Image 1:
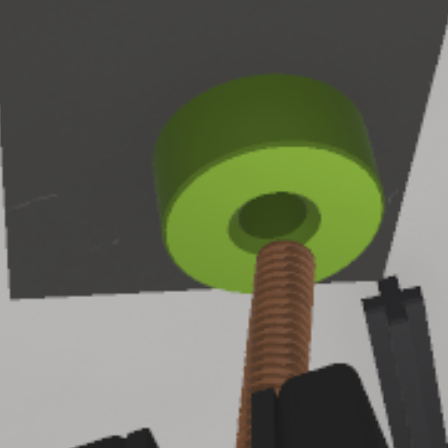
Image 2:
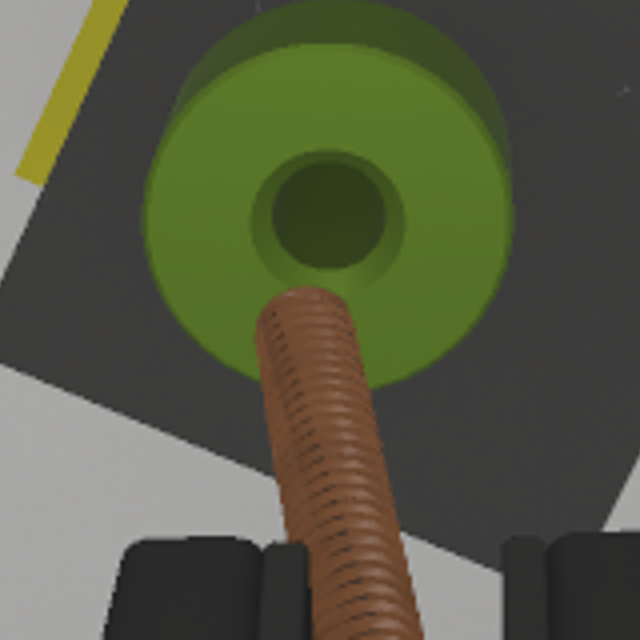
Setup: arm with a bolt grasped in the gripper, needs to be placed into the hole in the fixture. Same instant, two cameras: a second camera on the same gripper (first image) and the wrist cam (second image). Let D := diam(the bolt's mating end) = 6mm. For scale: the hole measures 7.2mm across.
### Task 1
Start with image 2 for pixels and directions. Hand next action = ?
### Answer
Tilt the bolt's back end 11.3 degrees to the left and 7.9 degrees toward the viewer, pivoting on its tip. Move the bolt 1 mm to the right and 3 mm toward the viewer. Then guide it straight in.
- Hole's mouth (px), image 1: (274, 224)
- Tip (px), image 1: (285, 259)
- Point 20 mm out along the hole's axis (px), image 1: (306, 381)
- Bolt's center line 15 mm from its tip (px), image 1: (275, 374)
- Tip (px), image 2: (303, 326)
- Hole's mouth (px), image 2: (327, 223)
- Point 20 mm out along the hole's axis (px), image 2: (306, 365)
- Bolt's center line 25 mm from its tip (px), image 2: (358, 613)
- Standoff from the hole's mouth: 8 mm
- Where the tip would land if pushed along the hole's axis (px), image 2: (311, 273)
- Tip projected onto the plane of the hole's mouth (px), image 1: (273, 202)
